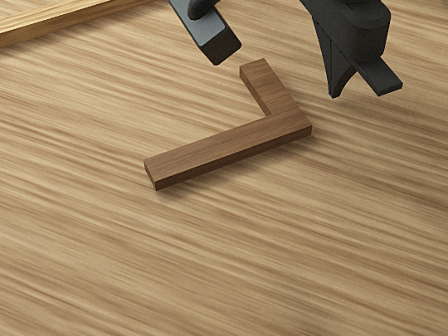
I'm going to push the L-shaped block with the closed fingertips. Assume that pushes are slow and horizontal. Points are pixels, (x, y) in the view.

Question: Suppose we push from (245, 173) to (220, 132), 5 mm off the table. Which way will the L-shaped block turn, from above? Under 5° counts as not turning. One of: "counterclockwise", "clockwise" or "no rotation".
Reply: clockwise
